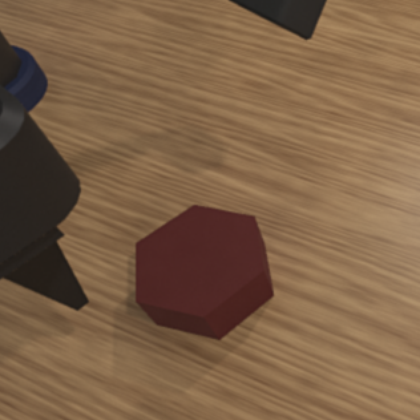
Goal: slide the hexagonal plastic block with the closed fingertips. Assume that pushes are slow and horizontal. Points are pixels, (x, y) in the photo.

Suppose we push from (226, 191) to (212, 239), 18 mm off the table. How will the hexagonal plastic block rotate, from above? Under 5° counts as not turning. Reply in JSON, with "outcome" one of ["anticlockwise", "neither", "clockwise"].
{"outcome": "neither"}
